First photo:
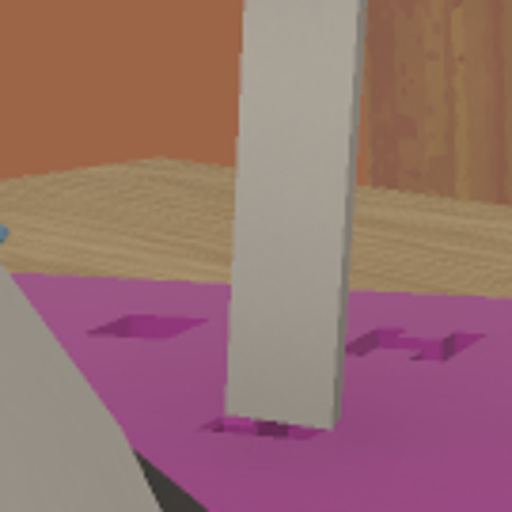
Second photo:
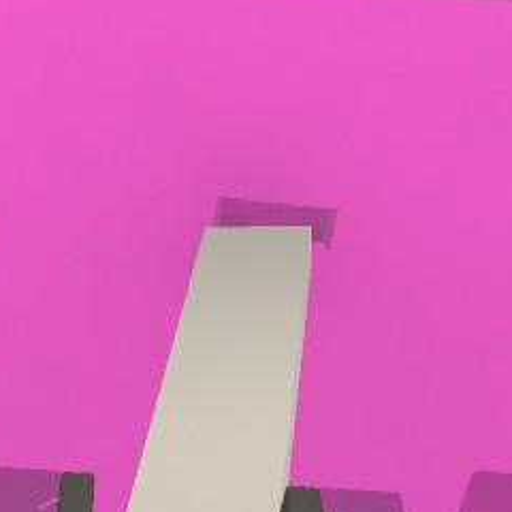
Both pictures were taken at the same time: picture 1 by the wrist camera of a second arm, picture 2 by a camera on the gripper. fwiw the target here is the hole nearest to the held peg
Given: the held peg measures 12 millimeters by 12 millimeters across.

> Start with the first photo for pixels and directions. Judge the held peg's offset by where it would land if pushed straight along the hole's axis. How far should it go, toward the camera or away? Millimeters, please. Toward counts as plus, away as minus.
+1.4 mm
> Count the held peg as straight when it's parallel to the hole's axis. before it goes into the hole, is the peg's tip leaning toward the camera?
no
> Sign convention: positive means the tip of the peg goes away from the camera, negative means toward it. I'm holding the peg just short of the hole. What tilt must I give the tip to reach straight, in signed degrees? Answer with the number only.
-5.3
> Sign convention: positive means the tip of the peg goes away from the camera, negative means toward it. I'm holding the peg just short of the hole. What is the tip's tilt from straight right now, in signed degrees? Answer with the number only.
5.3
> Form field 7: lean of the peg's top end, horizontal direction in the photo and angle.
Right, 5.5°
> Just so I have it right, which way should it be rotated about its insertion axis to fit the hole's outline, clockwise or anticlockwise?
Clockwise
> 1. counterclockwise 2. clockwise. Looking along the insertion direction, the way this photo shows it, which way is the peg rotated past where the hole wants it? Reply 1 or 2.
1
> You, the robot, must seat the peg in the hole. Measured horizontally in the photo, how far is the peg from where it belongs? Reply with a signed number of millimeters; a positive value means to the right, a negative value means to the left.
+1.6 mm
